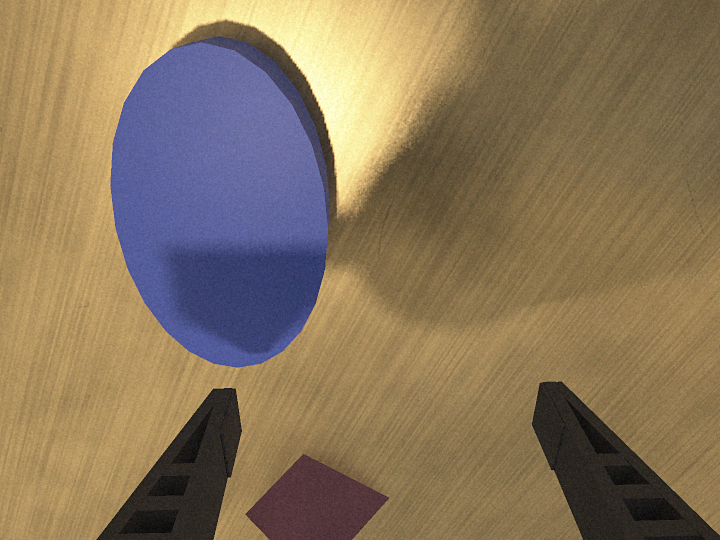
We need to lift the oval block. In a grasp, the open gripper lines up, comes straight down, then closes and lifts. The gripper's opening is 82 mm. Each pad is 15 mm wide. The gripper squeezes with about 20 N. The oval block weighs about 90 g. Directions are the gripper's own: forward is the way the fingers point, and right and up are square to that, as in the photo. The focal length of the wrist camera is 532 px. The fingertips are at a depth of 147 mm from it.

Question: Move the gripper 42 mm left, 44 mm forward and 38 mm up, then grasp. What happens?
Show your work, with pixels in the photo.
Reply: Open fingertips: [115, 221] and [377, 218]
Their height above the table: 8 mm
Way in: clear.
The fingers overlap it by 13 mm from their tips.
Width at the pads: 60 mm
Once gripped, the pads press on it head-on.
Weight: about 90 g
Center of mass: [229, 216], 2 mm horizontally from the middle of where it's gripped
The pads can hold that.
Answer: It's held firmly, and lifts cleanly.
